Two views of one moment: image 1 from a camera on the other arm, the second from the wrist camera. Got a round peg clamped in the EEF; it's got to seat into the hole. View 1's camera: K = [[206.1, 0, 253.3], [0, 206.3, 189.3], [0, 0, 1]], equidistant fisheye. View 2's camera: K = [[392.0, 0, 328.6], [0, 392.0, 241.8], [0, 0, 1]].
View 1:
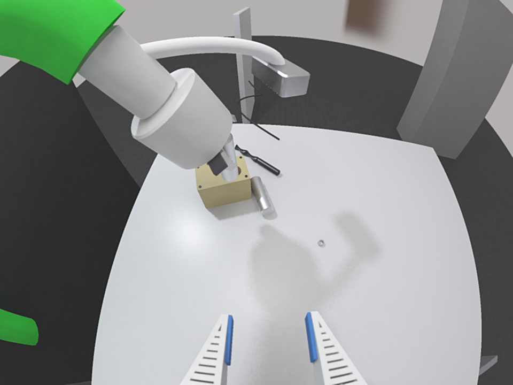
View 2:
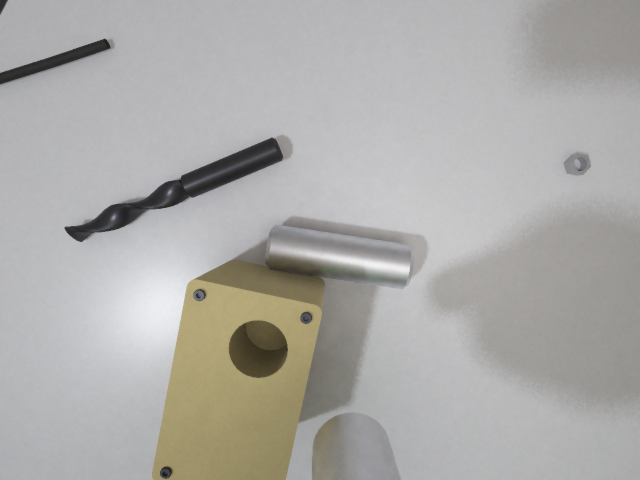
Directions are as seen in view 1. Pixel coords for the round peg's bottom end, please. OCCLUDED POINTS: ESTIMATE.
[230, 175]
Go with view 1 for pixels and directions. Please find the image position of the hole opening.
[234, 171]
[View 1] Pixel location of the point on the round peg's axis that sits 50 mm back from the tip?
[224, 149]
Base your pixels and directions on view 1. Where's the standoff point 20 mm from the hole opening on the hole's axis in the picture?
[232, 162]
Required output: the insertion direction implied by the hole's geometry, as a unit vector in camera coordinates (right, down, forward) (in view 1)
[0.04, 0.57, 0.82]
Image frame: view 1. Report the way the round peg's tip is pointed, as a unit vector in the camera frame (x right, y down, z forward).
[0.03, 0.53, 0.85]
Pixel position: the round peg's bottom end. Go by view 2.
[350, 445]
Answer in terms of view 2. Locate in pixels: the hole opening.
[258, 349]
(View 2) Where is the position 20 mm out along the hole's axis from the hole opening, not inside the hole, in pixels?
[246, 371]
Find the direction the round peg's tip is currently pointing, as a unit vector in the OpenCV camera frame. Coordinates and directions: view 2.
[-0.03, -0.10, 0.99]
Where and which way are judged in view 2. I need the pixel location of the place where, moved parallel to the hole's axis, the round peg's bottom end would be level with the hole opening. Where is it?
[346, 388]
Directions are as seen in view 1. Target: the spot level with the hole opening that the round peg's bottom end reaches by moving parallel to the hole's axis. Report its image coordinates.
[233, 190]
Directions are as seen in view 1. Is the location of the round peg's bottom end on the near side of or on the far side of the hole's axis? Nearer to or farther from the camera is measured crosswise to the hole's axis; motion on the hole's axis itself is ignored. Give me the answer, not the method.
near side
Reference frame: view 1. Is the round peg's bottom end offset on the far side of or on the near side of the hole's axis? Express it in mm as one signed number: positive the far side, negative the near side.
-36
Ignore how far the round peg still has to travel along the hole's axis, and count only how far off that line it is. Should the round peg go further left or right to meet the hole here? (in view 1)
right
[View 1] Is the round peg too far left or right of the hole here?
left
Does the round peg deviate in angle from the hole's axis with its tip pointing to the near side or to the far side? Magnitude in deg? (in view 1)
far side, 2°
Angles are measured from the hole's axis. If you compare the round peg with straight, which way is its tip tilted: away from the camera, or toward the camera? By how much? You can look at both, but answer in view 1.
Away from the camera, 2 degrees
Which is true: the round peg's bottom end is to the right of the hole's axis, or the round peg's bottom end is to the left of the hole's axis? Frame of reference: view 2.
right
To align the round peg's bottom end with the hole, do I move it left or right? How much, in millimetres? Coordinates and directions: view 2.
left, 36 mm
